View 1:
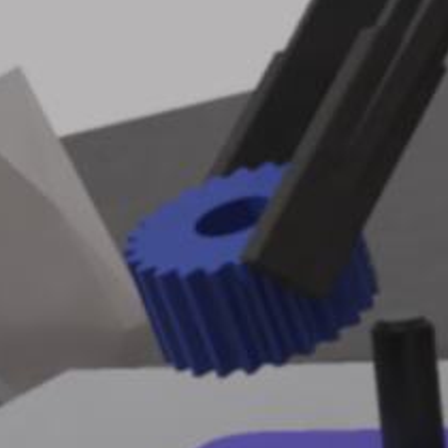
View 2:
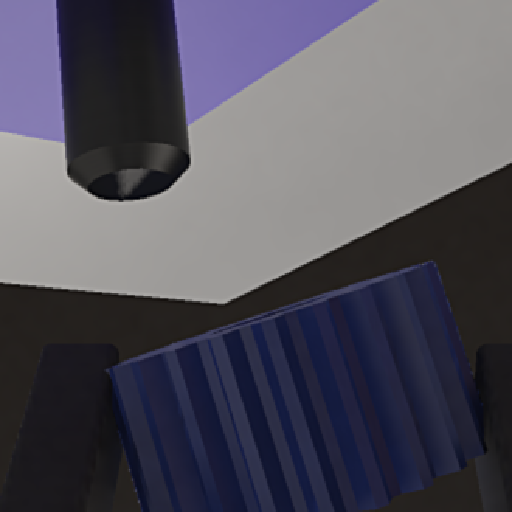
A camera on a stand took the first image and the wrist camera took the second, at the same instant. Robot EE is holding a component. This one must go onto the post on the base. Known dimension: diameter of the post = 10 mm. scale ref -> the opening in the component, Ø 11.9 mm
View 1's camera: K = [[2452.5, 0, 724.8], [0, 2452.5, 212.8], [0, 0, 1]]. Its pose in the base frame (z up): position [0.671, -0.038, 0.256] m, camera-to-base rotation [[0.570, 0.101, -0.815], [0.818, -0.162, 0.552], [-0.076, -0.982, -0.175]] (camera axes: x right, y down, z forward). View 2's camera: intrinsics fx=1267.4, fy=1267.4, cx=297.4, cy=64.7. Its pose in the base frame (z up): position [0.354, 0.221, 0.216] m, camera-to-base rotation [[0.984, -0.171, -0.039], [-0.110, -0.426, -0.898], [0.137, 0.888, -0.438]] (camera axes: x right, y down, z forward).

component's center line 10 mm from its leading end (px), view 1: (249, 258)
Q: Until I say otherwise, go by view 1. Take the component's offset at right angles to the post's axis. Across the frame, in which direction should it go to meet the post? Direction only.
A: right
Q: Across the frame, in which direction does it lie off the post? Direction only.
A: left
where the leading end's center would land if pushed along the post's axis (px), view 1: (275, 353)
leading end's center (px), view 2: (269, 314)
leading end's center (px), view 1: (271, 316)
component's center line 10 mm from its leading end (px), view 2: (302, 418)
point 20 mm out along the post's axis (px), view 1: (387, 188)
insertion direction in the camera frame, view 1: [0.08, 0.98, 0.17]
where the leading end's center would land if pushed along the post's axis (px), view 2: (262, 258)
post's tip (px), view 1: (400, 315)
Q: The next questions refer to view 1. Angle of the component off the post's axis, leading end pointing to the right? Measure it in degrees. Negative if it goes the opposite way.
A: 12
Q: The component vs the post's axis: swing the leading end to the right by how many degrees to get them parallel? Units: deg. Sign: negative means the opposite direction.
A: -12
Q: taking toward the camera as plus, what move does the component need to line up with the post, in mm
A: -16.9 mm
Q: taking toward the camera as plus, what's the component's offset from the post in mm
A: +16.9 mm
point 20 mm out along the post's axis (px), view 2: (152, 441)
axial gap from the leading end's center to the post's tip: 5.5 mm
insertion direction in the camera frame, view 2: [-0.14, -0.89, 0.44]
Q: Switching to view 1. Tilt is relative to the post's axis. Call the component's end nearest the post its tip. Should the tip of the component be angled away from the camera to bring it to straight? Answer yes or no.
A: no
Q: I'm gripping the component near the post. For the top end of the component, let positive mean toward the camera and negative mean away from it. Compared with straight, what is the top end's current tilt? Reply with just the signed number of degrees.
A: 15
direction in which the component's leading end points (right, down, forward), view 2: [-0.31, -0.94, 0.16]
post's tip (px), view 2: (130, 185)
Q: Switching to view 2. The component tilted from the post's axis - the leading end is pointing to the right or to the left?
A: left
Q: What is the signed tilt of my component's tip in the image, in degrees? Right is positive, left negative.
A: -11°
